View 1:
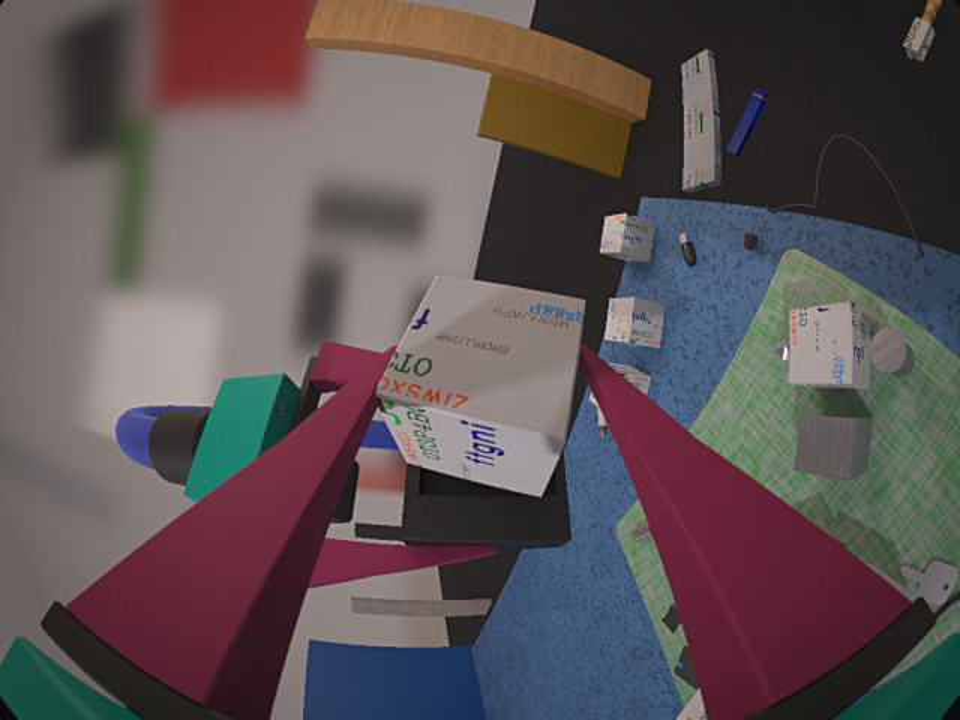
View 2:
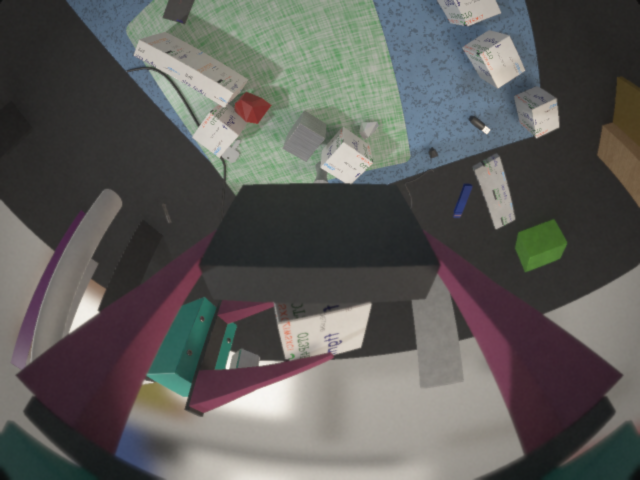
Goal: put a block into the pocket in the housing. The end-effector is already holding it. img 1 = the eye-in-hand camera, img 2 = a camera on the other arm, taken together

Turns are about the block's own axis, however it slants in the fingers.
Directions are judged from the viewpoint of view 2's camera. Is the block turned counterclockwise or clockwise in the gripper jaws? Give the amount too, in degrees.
Counterclockwise, 15°
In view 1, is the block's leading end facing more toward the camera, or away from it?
Away
